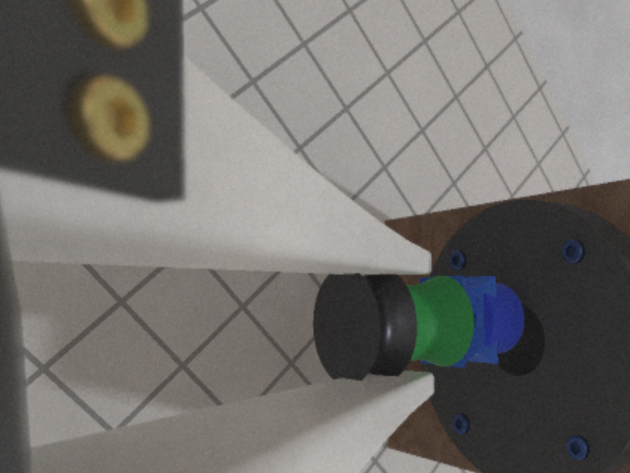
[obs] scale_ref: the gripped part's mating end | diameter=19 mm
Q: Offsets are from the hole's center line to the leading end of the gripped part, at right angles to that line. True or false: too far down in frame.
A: False
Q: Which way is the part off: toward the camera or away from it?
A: Away from the camera, 3.7 mm.
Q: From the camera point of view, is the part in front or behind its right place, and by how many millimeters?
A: Behind, 3.7 mm
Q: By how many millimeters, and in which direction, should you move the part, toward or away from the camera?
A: 3.7 mm toward the camera
